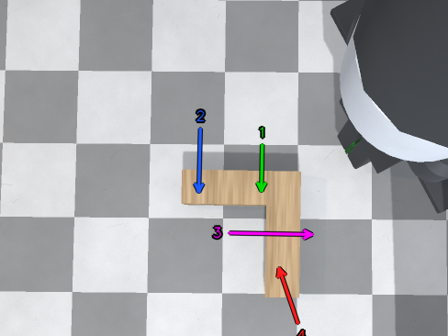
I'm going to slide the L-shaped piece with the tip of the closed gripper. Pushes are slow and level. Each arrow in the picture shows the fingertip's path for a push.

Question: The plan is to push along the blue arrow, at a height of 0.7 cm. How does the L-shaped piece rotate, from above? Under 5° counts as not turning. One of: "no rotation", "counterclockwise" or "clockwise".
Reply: counterclockwise
